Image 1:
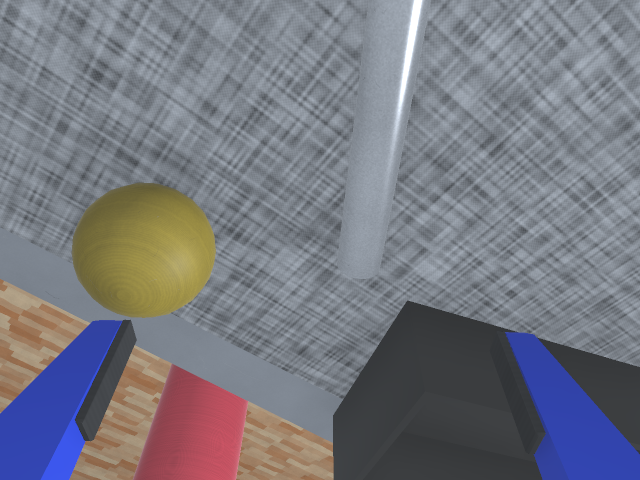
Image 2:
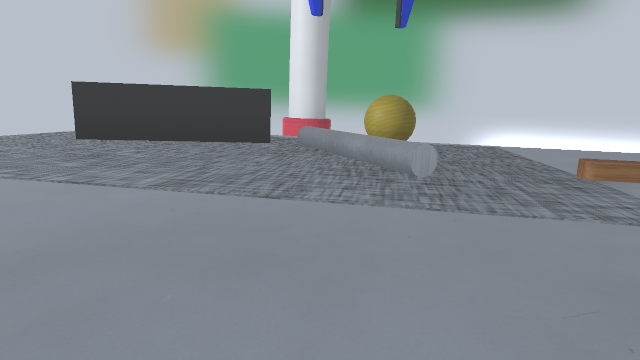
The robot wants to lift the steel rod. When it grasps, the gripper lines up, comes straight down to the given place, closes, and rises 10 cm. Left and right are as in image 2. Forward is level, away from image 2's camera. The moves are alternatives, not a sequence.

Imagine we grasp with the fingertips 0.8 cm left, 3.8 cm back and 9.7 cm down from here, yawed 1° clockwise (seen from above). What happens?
It slips out of the fingers as they lift.

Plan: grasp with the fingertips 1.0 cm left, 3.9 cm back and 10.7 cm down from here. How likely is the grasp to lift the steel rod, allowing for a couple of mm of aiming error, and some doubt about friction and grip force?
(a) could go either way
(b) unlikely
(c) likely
c

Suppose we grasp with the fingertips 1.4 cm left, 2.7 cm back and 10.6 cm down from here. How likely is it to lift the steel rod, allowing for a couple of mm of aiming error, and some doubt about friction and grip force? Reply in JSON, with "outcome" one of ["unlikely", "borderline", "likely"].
{"outcome": "likely"}

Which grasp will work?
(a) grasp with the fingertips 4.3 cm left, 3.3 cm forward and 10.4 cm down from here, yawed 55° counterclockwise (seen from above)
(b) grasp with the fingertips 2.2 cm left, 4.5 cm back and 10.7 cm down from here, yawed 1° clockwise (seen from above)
(b)

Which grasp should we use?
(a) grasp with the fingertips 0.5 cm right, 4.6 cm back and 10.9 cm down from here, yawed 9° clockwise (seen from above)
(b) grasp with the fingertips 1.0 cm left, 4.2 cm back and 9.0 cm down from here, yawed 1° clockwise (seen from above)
(a)
